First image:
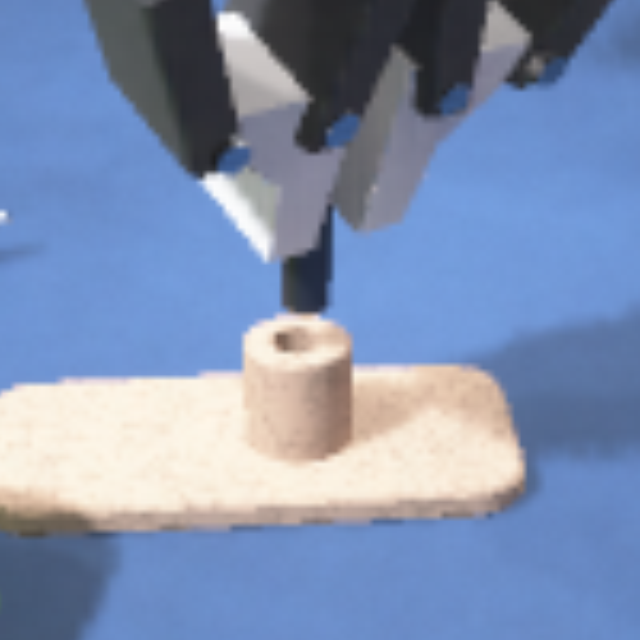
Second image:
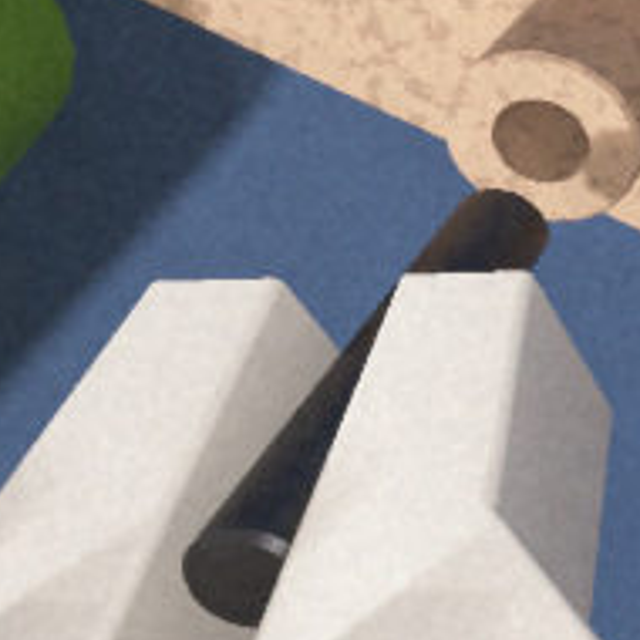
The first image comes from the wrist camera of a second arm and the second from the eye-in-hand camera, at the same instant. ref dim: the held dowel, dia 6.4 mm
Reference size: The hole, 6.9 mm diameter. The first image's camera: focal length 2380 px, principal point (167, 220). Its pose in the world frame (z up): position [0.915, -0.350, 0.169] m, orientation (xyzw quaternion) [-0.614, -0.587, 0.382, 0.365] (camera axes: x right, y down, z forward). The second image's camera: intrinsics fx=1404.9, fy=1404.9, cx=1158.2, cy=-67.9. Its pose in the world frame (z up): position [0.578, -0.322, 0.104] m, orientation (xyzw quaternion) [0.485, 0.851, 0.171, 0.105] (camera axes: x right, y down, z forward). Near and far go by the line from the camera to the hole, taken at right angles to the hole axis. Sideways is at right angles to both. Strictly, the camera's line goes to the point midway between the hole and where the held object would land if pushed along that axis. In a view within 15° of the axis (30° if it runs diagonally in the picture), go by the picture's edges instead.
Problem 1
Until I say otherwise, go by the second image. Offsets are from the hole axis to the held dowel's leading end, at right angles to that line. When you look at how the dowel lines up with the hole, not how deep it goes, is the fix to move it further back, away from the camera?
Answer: No
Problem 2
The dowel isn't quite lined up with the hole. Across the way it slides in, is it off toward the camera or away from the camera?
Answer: away
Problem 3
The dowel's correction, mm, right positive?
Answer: -1.4 mm
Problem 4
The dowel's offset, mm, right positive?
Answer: 1.4 mm
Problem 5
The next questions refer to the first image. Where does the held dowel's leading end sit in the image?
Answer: (305, 305)
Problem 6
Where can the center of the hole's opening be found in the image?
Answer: (297, 340)
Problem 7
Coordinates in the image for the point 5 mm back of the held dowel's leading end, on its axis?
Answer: (306, 270)
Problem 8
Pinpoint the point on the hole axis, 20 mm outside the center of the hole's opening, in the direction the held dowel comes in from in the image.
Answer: (294, 201)
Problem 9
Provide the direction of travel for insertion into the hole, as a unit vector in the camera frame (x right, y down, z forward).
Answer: [0.04, 0.90, 0.44]
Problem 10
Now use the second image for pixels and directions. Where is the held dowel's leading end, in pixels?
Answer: (503, 225)
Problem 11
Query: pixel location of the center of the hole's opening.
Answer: (541, 141)
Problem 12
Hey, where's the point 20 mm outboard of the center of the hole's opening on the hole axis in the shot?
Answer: (397, 324)
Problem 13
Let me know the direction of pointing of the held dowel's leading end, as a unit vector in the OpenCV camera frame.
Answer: [-0.02, -0.38, 0.92]
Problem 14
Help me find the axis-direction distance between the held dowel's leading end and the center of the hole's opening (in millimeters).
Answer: 6.4 mm
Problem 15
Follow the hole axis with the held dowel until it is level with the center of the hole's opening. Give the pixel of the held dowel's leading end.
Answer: (542, 173)
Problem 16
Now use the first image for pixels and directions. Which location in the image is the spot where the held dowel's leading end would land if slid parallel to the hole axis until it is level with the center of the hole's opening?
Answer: (306, 349)
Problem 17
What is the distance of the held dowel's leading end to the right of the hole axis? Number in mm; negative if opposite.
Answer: +1.2
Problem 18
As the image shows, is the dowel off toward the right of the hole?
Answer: Yes
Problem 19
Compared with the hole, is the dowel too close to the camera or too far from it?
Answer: Too close
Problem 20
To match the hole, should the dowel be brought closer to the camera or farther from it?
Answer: Farther
